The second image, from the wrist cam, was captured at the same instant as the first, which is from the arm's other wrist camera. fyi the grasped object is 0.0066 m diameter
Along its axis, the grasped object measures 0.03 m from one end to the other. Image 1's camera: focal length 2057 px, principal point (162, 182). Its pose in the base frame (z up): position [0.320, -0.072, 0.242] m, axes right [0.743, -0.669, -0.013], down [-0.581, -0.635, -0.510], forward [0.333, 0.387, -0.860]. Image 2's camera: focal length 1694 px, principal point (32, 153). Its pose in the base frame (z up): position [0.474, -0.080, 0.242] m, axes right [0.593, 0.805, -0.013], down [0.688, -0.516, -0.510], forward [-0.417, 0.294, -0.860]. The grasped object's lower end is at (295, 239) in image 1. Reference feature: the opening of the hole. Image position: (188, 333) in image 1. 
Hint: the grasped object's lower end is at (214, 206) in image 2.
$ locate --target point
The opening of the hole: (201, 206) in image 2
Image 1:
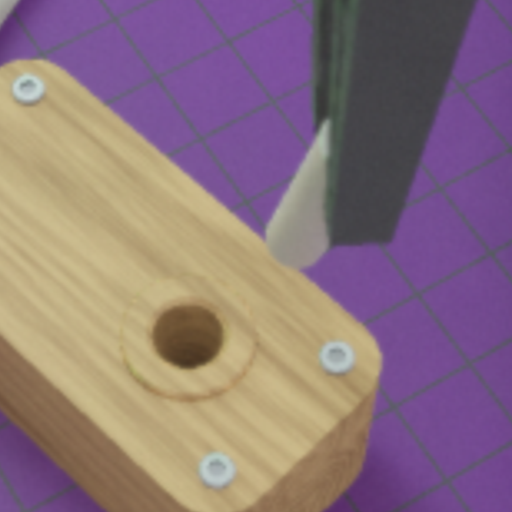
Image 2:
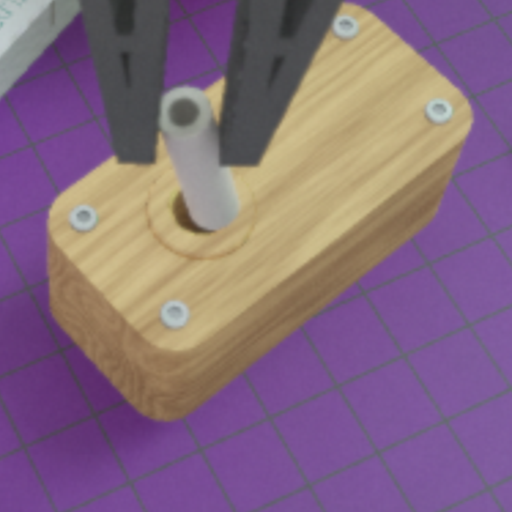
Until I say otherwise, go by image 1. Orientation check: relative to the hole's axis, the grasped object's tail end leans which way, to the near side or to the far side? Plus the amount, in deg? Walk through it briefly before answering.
Leading end at (295, 239)
10 mm back along its center line: (313, 209)
If it were straight, that would be at (299, 192)
The difference has a component of 15.2 px to the near side
At about 8.38 px/mm, that's 15.2 / 8.38 = 1.8 mm
Its tail end leans asin(1.8 / 10) = 10° that way, so its leading end points to the far side
Final answer: near side, 10°

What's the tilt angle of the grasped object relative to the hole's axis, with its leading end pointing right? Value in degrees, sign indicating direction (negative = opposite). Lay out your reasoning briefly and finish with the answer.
Leading end at (295, 239)
10 mm back along its center line: (313, 209)
If it were straight, that would be at (299, 192)
The difference has a component of 14.5 px right
At about 9.72 px/mm, that's 14.5 / 9.72 = 1.5 mm
Its tail end leans asin(1.5 / 10) = 9° that way, so its leading end points left
Final answer: -9

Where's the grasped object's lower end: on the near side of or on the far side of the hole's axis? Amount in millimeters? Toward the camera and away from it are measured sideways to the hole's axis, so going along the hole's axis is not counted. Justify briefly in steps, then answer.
Image 1: leading end at (295, 239), hole at (188, 333)
Image 2: leading end at (214, 206), hole at (201, 206)
Let g be the gap along the axis, d the offset away from image 1's camera, and s the offset to the right in image 1
s ≈ 11.5 mm
In image 1 it looks 10.0 mm out along the axis: 0.45 g + 0.89 d - 0.05 s = 10.0
In image 2 it looks 1.6 mm across the axis (right is positive): 1.0 d + 0.03 s = 1.6
Solving: g = 21.0 mm, d = 1.3 mm
Final answer: far side, 1.3 mm
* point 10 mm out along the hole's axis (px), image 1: (187, 293)
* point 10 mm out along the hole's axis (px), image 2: (206, 171)
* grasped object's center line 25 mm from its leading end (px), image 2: (188, 128)
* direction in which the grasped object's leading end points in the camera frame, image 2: [0.22, 0.39, 0.89]
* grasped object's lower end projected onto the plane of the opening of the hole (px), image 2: (202, 278)
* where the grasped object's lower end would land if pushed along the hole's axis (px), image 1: (287, 327)

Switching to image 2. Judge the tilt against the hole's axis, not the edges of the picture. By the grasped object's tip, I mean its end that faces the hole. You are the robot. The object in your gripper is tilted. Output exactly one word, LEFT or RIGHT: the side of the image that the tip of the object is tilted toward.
RIGHT
